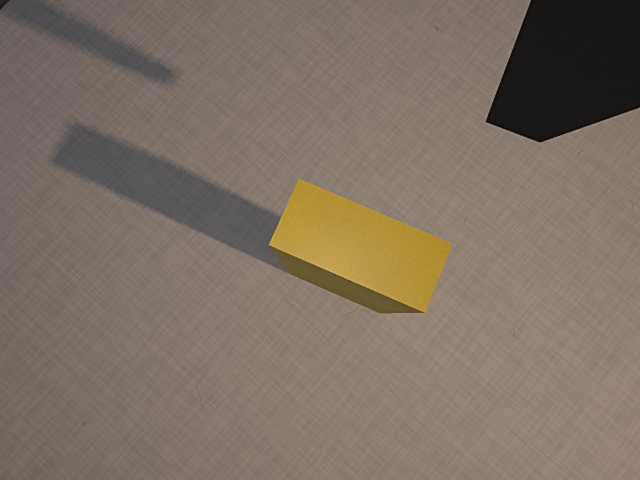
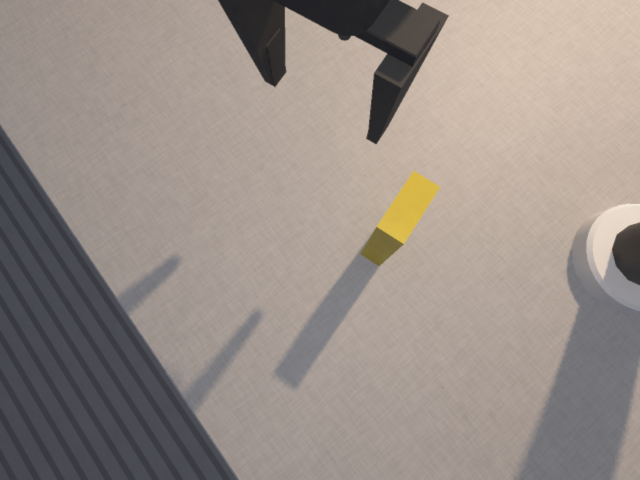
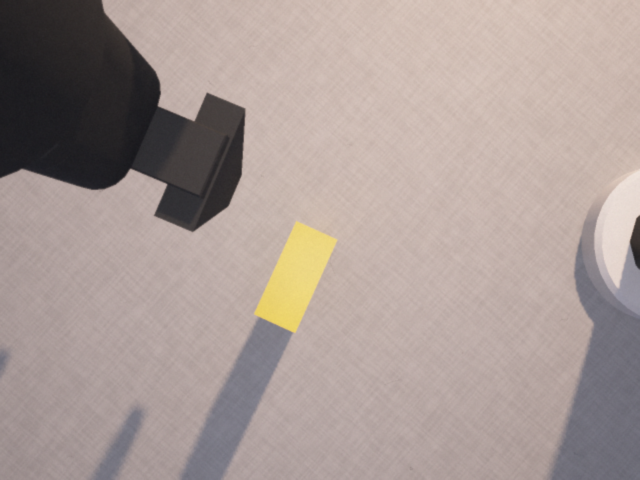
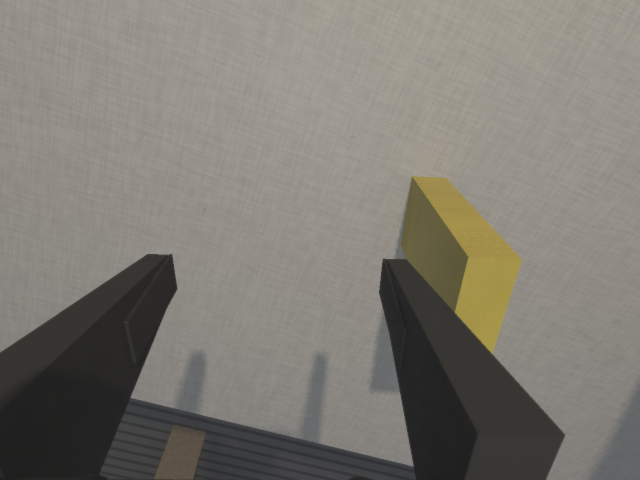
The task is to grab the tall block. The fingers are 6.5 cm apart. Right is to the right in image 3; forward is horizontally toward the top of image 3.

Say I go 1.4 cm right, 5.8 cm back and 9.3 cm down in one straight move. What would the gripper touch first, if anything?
The tall block
